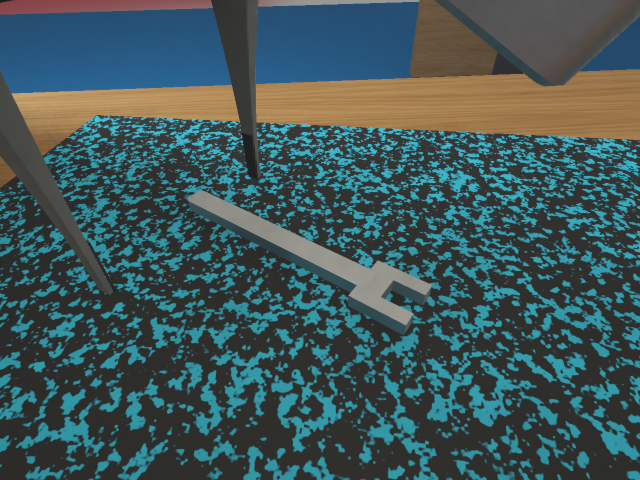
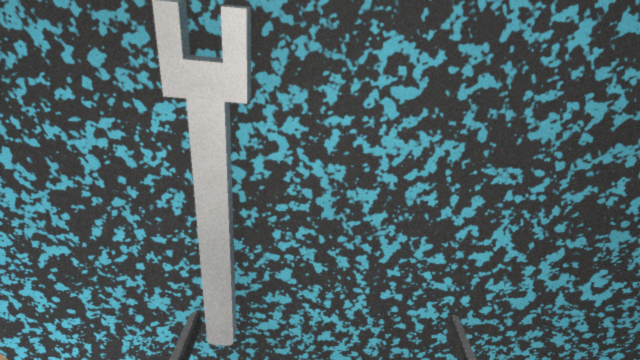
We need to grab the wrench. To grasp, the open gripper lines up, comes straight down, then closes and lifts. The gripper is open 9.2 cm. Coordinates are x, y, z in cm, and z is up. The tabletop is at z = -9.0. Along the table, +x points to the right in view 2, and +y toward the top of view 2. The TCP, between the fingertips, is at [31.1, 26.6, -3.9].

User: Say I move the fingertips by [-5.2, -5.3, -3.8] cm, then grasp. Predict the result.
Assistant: The fingers miss it, and close on air.
